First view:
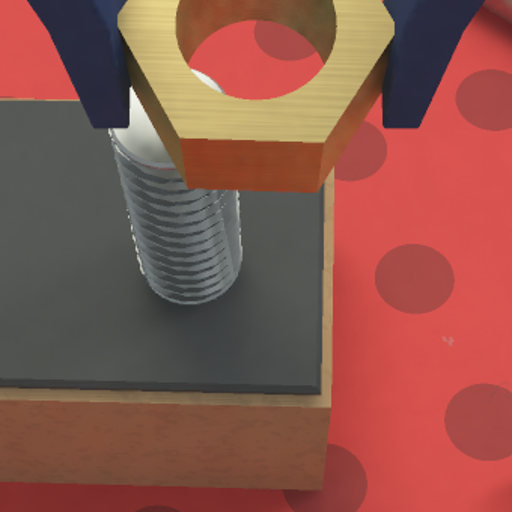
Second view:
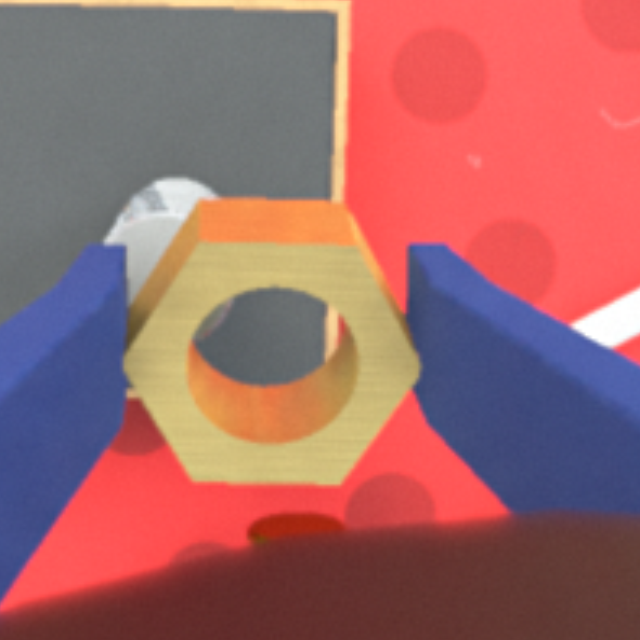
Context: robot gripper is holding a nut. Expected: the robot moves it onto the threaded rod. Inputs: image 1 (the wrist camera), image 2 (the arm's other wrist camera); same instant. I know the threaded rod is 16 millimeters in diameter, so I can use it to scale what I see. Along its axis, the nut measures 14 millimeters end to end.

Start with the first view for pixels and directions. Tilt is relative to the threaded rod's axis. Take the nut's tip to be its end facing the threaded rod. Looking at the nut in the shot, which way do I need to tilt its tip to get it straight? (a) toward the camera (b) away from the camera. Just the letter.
a
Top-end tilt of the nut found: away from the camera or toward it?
The top end is tilted 11.8° toward the camera.
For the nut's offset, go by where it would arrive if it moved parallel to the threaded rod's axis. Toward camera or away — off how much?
3 mm toward the camera.
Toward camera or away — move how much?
3 mm away from the camera.
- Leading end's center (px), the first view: x=256, y=87
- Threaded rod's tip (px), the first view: x=169, y=113
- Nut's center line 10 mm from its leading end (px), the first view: x=256, y=42
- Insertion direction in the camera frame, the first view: [0.02, 0.35, 0.94]
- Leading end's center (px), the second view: x=266, y=314
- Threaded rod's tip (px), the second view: x=165, y=281
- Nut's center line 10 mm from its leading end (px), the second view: x=270, y=352
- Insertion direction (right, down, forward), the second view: [0.03, -0.22, 0.97]
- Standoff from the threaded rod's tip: 8 mm
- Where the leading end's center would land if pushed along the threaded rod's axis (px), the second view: x=264, y=301
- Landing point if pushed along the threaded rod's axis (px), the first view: x=257, y=128
